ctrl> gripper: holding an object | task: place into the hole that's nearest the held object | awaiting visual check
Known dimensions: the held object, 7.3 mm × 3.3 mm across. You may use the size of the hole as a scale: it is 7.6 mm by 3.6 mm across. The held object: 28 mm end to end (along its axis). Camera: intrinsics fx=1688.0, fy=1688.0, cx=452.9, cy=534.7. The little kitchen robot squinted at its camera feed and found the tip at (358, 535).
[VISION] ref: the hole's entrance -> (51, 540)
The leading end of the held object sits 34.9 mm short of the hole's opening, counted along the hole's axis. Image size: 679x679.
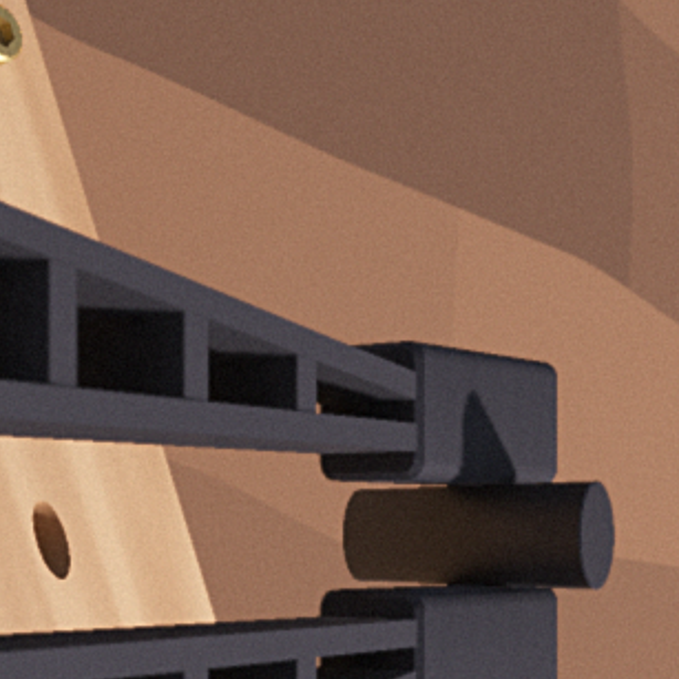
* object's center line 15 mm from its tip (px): (477, 535)
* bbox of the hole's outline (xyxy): [32, 500, 70, 579]
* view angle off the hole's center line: 41°
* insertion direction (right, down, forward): [-0.81, 0.10, 0.59]
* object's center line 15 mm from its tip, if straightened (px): (514, 515)
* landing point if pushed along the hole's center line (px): (63, 571)
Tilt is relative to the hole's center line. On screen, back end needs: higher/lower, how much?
Higher, 4°
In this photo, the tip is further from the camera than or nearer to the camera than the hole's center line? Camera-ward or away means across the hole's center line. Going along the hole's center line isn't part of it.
further
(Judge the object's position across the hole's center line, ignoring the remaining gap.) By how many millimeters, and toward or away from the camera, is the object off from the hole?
0.9 mm away from the camera.
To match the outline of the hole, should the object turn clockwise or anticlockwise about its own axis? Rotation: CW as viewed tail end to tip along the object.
anticlockwise
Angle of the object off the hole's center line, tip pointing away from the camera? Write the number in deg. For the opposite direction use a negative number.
16
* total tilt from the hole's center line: 17°
